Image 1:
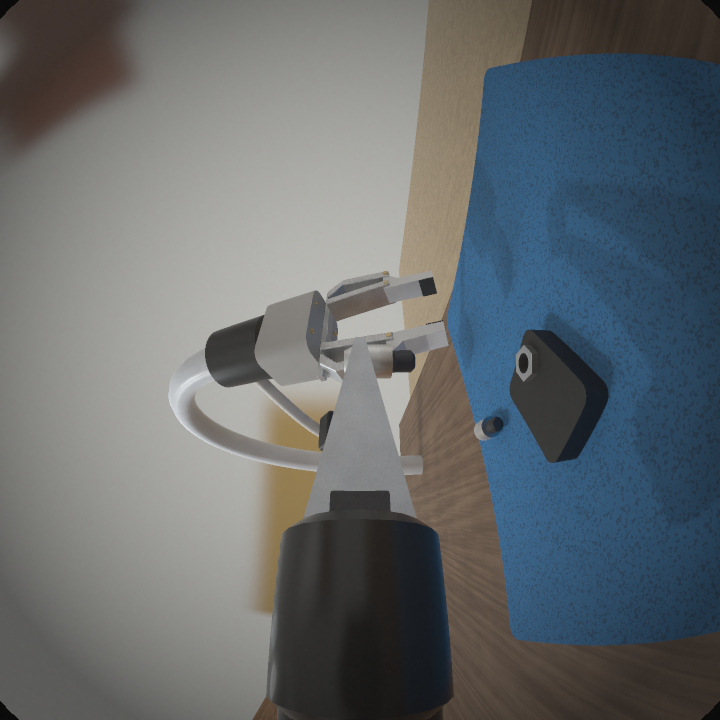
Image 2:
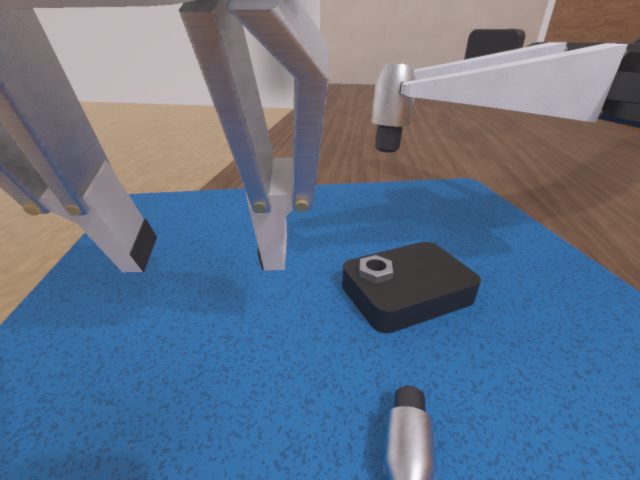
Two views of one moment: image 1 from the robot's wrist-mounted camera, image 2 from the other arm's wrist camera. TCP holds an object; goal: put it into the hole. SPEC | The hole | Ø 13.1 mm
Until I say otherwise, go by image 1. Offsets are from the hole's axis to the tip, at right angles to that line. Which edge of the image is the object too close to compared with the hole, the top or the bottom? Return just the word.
top
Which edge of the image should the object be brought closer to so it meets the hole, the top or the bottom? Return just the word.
bottom
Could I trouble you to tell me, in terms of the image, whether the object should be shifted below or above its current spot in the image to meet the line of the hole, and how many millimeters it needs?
Below, 1 mm
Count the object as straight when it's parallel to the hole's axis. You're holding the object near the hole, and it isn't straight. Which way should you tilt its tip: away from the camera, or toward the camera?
toward
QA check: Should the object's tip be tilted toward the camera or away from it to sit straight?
The tip should be tilted 4° toward the camera.
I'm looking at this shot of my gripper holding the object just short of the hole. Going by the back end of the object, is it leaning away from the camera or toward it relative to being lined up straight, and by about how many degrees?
Toward the camera, 4°
